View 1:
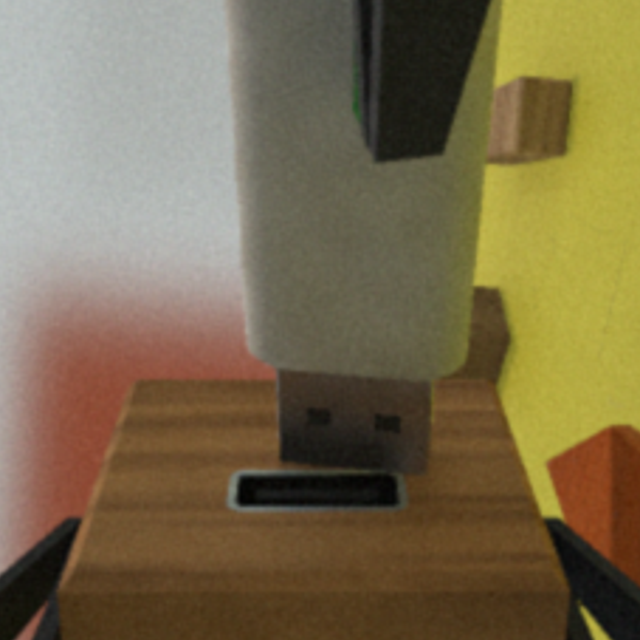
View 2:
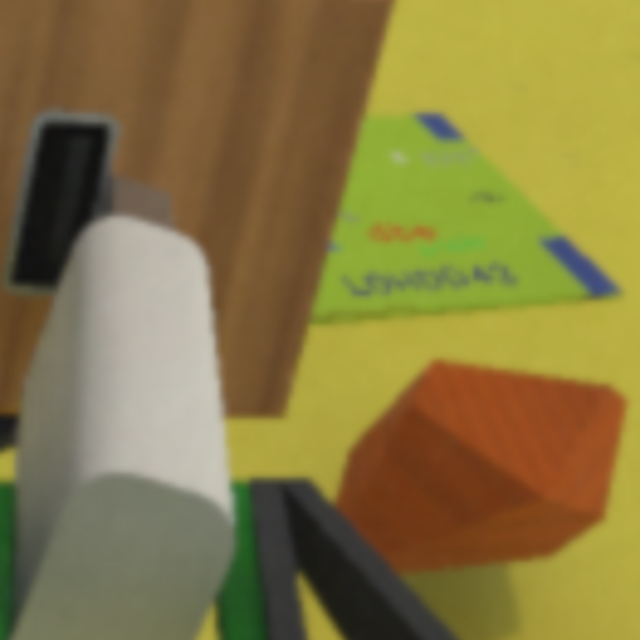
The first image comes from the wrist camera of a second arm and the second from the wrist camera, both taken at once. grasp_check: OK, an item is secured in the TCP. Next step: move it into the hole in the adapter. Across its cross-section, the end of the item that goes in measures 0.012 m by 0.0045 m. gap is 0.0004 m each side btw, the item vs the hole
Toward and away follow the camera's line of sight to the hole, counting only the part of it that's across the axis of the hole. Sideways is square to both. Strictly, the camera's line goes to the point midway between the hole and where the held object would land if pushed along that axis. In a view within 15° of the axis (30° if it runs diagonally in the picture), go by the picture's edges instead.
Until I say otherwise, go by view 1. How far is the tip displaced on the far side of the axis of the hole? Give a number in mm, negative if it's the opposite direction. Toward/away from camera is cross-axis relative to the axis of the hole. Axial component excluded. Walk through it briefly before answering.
View 1: tip at (355,451), hole at (317,490)
View 2: tip at (112,256), hole at (59,205)
Let g be the gap along the axis, d the offset away from view 1's camera, and s the offset to the right in view 1
s ≈ 3.0 mm
In view 1 it looks 3.2 mm out along the axis: 0.87 g + 0.49 d - 0.01 s = 3.2
In view 2 it looks 1.1 mm across the axis (right is positive): 0.74 d - 0.67 s = 1.1
Solving: g = 1.3 mm, d = 4.2 mm
Final answer: 4.2
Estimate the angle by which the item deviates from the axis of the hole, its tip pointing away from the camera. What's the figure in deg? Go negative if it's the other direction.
18
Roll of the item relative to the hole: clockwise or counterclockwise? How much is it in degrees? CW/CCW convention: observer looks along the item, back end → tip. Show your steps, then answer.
Across its tip, its midline runs from (283,444) to (429,457)
Matched to the hole, that would run from (282,451) to (429,450)
So it's rolled about 8° clockwise
Final answer: 8° clockwise
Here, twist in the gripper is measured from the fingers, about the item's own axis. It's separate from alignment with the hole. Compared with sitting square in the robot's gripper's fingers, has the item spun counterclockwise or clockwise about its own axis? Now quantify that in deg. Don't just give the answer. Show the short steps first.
Across its tip, its midline runs from (283,444) to (429,457)
Square in the fingers, that would run from (283,462) to (426,439)
So it's rolled about 20° clockwise
Final answer: 20° clockwise
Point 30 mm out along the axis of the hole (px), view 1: (318,105)
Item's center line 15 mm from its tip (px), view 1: (358,307)
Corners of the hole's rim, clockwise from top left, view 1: (238,474), (395,474), (400,507), (234,507)
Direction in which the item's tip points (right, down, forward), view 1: [0.01, 0.75, 0.66]
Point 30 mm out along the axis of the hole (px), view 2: (209,432)
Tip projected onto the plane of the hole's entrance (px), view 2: (107,248)
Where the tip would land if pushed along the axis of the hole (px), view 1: (355,464)
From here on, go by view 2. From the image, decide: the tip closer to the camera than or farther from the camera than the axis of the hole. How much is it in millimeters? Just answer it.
5.2 mm farther
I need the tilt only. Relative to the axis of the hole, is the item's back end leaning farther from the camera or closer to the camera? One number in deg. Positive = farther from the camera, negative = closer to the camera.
-13
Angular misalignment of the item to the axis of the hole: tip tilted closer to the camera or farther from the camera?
Farther
